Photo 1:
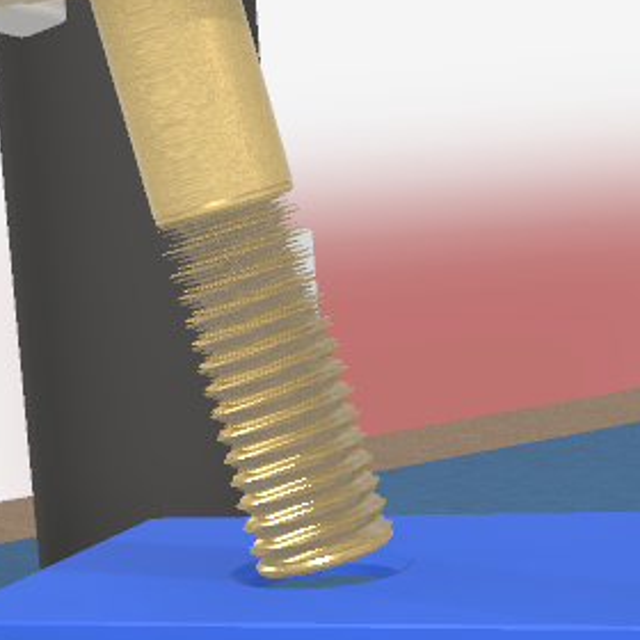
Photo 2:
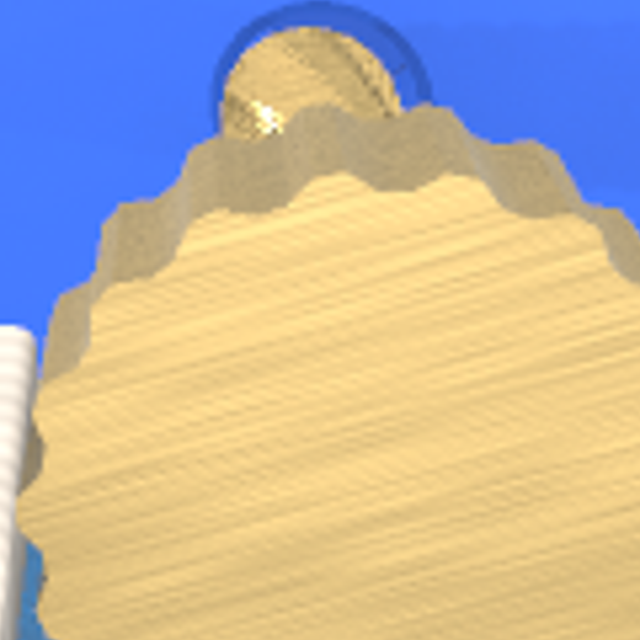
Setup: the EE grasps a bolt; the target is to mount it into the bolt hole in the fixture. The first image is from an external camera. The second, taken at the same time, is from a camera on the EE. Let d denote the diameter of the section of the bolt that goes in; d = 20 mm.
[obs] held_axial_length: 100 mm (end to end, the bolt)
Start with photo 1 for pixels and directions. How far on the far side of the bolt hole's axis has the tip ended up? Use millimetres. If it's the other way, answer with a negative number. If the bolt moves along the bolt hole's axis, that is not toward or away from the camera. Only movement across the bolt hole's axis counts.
-1.0

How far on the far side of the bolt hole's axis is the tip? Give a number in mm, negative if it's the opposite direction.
-1.0

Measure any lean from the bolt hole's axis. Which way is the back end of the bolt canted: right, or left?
It's canted left.

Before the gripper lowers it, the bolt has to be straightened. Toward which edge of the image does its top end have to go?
Right

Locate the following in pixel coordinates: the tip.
(326, 555)

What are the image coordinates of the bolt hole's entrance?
(322, 568)

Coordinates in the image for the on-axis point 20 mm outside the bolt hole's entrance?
(310, 422)

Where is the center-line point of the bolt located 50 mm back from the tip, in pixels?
(223, 200)

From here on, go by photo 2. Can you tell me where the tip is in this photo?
(308, 110)

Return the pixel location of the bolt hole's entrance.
(321, 108)

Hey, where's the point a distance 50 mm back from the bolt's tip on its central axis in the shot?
(335, 261)

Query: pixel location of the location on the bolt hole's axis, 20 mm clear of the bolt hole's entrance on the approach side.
(300, 180)

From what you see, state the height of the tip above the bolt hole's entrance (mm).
1.9 mm

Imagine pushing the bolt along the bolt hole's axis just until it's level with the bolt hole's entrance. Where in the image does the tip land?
(310, 104)

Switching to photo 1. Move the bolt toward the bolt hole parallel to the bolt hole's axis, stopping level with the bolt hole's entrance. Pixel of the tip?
(327, 569)

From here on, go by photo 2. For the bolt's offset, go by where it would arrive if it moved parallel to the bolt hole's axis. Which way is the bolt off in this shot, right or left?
It's off to the left.

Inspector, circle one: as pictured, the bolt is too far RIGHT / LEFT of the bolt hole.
Left

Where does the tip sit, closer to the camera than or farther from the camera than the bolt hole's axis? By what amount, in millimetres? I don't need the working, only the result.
Closer, 0.1 mm

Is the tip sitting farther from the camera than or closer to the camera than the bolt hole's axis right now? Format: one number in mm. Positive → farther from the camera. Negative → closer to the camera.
-0.1

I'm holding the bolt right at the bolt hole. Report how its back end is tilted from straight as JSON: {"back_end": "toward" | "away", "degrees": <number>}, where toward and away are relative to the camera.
{"back_end": "toward", "degrees": 9}

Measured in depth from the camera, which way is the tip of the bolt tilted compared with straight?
Away from the camera
